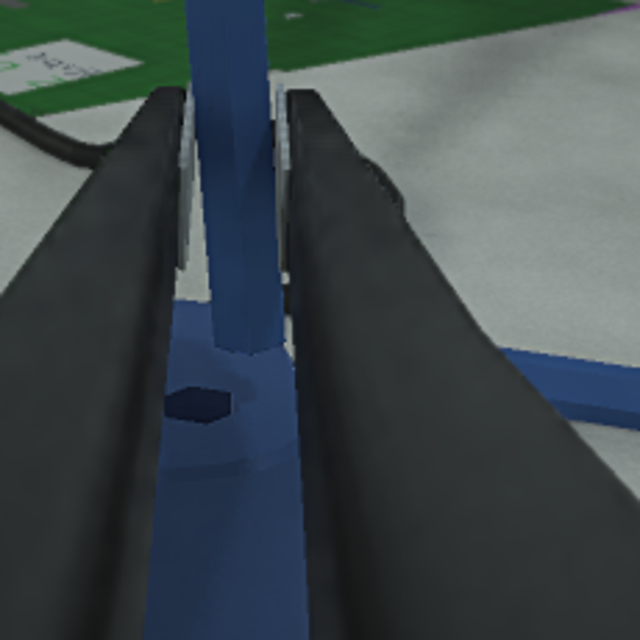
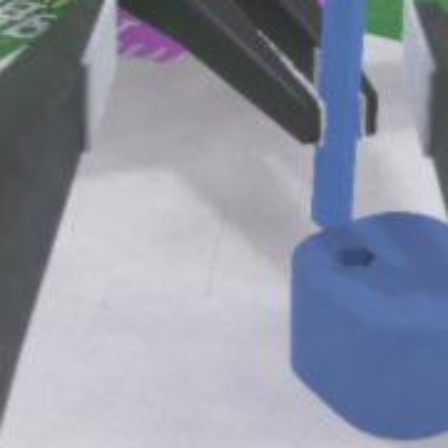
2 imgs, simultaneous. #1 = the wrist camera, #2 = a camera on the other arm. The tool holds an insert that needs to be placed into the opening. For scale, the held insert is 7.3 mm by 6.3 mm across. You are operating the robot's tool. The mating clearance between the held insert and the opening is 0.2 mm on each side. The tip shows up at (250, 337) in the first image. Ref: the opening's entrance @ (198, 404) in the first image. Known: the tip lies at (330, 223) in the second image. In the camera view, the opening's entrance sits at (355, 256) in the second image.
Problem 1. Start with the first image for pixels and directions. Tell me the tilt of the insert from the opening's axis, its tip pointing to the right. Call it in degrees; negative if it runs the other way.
+5
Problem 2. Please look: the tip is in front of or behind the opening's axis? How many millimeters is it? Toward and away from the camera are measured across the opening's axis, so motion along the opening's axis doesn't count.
in front, 0.8 mm
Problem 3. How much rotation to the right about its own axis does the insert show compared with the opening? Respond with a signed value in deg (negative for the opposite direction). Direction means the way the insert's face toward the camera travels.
-13
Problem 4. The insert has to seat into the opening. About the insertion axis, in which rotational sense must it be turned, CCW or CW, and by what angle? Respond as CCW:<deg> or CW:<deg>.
CCW:13
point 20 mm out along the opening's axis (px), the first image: (201, 196)
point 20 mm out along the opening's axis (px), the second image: (358, 155)
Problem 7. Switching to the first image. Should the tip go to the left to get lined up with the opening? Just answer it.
yes
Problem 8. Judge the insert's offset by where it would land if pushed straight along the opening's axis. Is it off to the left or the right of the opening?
right
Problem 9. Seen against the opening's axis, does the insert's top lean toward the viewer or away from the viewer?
toward
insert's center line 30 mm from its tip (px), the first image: (226, 21)
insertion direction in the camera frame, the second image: [-0.01, 0.93, 0.37]
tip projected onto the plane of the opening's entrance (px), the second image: (329, 258)
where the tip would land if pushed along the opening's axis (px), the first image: (248, 409)
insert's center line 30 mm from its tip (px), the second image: (341, 58)
